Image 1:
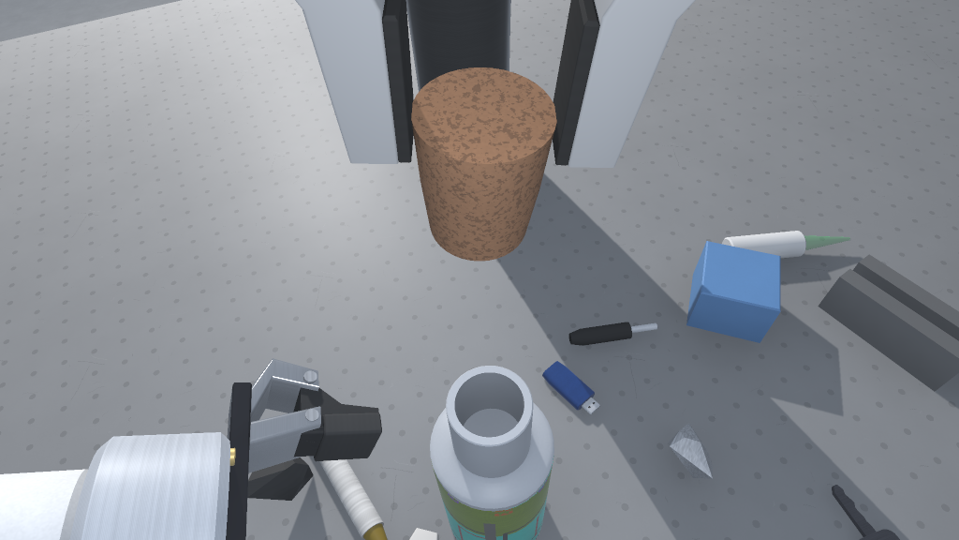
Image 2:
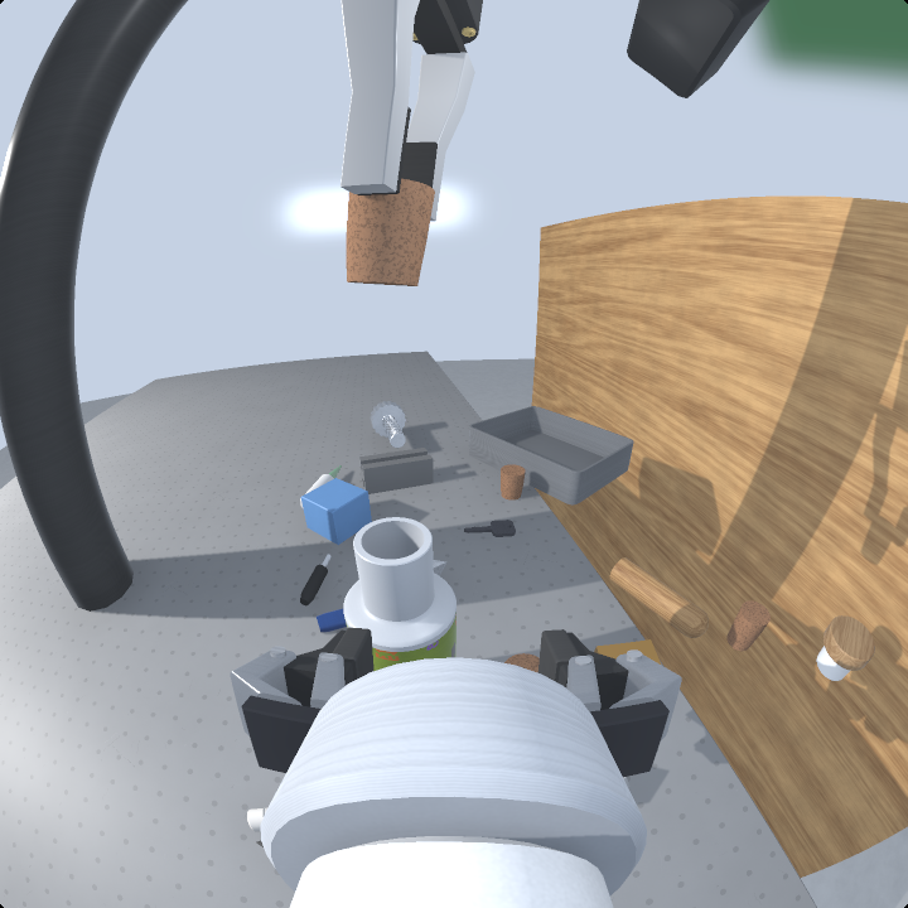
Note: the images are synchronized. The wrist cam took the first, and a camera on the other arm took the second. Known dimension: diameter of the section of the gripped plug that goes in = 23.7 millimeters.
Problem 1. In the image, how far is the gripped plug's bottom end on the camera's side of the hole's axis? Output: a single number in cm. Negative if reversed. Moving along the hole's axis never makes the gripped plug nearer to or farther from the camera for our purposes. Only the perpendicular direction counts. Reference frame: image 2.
0.06

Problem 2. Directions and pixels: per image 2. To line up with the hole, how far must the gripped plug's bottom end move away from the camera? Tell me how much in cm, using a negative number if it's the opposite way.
0.06

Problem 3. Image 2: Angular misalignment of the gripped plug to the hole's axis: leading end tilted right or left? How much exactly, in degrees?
6° left

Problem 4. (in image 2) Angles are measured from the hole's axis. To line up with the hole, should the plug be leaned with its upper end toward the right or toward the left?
Its upper end should be leaned toward the left.

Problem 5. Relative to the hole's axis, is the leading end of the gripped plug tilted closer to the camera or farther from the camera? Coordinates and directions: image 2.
closer

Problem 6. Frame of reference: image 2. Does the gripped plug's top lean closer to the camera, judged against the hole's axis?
no
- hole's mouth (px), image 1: (489, 403)
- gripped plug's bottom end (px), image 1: (478, 221)
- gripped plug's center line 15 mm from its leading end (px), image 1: (481, 171)
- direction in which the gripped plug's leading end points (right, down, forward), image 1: [-0.04, 0.57, 0.82]
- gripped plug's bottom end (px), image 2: (382, 283)
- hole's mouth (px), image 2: (392, 538)
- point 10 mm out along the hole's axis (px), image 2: (390, 517)
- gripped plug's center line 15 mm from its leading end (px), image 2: (387, 234)
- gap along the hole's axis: 9.08 cm
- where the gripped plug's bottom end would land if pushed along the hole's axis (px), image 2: (396, 539)
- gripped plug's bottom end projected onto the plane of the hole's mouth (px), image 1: (489, 407)
